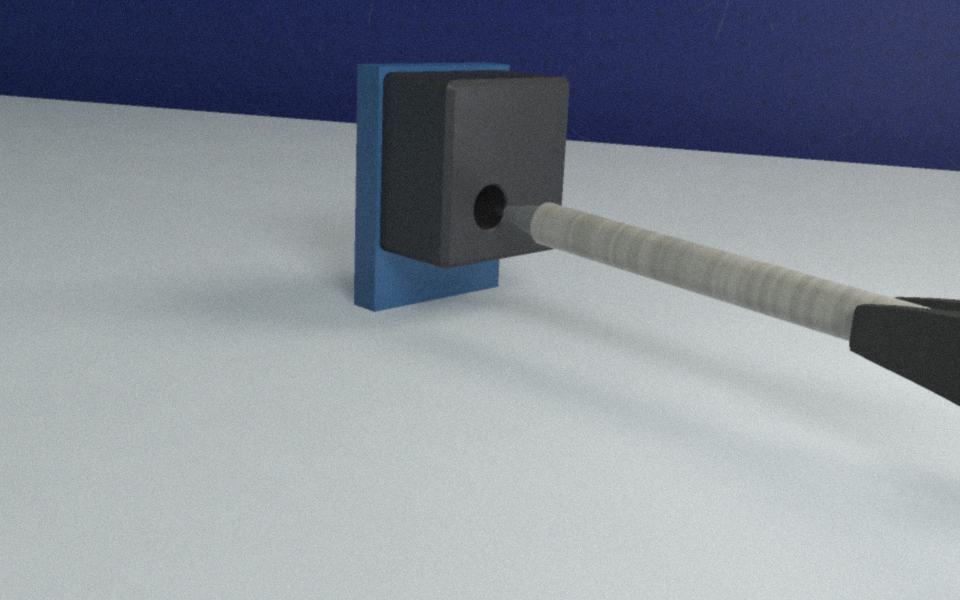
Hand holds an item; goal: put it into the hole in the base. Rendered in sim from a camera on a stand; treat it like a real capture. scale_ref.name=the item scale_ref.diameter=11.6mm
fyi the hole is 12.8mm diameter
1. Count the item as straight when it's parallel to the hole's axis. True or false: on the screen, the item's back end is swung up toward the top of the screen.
False
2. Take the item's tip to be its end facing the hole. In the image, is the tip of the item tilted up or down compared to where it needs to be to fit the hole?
up
